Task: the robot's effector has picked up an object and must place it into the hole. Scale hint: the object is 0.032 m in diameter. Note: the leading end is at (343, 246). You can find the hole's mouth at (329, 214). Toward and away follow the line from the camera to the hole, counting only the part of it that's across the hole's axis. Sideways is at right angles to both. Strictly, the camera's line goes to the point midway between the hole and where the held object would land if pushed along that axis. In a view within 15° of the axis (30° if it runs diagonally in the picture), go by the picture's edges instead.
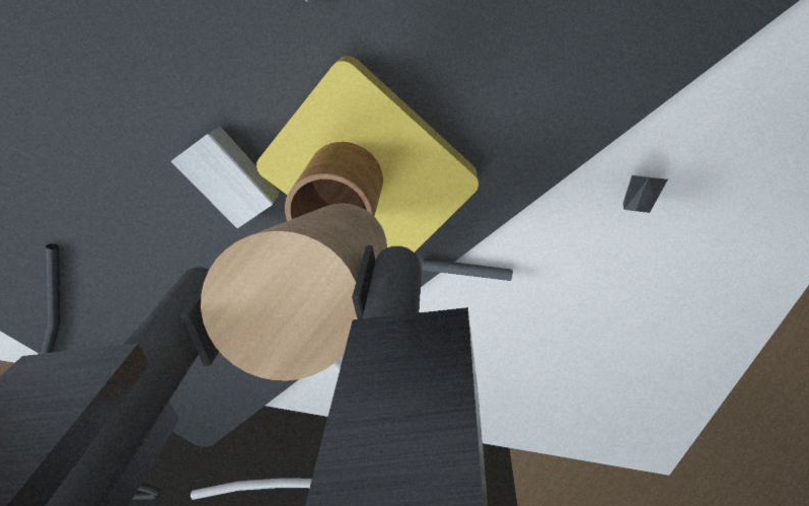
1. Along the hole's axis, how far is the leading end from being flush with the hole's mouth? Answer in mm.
32 mm
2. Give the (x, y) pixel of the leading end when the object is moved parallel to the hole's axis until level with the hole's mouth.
(356, 211)
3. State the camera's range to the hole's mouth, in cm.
23.0 cm
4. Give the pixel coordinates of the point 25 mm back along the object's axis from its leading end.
(332, 257)
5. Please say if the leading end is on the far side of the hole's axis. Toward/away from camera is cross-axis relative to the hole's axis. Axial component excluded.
No
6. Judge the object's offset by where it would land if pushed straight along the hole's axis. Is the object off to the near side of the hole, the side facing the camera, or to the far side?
near
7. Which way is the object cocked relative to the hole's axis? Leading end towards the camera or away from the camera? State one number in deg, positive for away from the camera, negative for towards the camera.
19
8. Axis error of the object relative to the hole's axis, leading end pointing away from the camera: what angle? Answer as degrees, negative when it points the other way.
19
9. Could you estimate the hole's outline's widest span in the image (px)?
79
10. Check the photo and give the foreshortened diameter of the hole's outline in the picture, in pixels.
67
